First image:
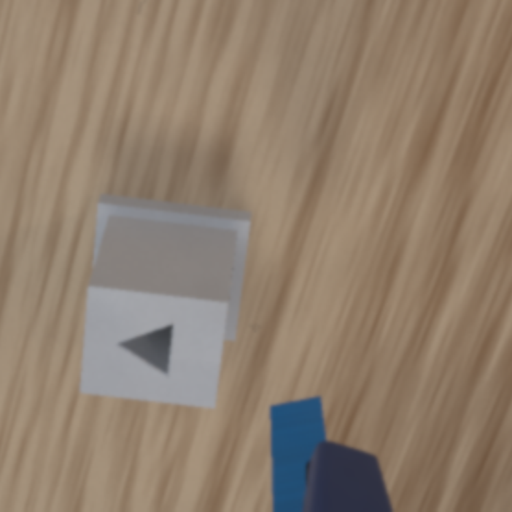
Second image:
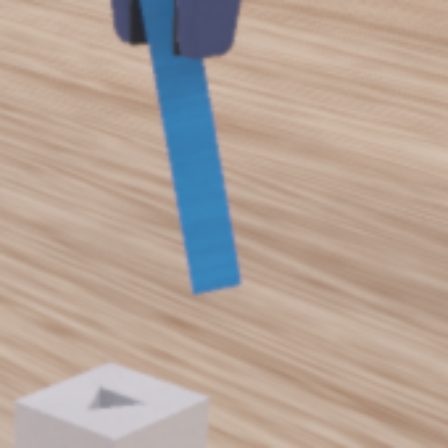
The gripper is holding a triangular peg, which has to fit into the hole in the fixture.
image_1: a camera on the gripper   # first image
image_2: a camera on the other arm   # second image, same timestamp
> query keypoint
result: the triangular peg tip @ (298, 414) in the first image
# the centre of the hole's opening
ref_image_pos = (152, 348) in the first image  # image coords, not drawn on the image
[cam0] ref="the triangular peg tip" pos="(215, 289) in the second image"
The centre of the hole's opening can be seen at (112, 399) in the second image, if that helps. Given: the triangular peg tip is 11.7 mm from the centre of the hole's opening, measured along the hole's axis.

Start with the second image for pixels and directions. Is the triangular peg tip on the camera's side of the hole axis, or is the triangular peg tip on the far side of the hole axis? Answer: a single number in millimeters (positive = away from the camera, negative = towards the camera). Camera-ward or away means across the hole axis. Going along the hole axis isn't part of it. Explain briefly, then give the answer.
The second image: tip at (215, 289), hole at (112, 399)
The first image: tip at (298, 414), hole at (152, 348)
Let g be the gap along the axis, d the offset away from the second image's camera, and s the offset to the right in the second image
s ≈ 15.1 mm
In the second image it looks 17.6 mm out along the axis: 0.92 g + 0.39 d - 0.01 s = 17.6
In the first image it looks 5.6 mm out along the axis: 0.58 g - 0.56 d + 0.59 s = 5.6
Solving: g = 11.7 mm, d = 18.0 mm
Answer: 18.0

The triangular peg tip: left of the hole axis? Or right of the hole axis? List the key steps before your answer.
Tip at (215, 289), hole at (112, 399)
Gap along the axis ≈ 11.7 mm
Pushed straight in, it lands at (211, 359)
Its miss has a component of 96.7 px right
Scale that way ≈ 6.41 px/mm
Offset = 96.7 / 6.41 = 15.1 mm
Answer: right

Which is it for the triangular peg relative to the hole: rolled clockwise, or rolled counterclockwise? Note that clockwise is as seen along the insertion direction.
clockwise

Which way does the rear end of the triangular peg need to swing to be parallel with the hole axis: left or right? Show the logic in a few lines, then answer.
Tip at (215, 289)
30 mm back along its center line: (181, 93)
If it were straight, that would be at (227, 94)
The difference has a component of 45.4 px left
At about 6.68 px/mm, that's 45.4 / 6.68 = 6.8 mm
Its rear end leans asin(6.8 / 30) = 13° that way, so its tip points right
Answer: right

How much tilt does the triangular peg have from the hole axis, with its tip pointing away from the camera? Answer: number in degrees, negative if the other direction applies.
-12
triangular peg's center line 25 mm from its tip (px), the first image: (303, 479)
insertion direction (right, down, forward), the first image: [0.01, -0.40, 0.91]
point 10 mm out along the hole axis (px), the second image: (114, 336)
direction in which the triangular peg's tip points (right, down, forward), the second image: [0.20, 0.94, 0.29]
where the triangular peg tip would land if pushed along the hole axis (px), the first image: (300, 368)
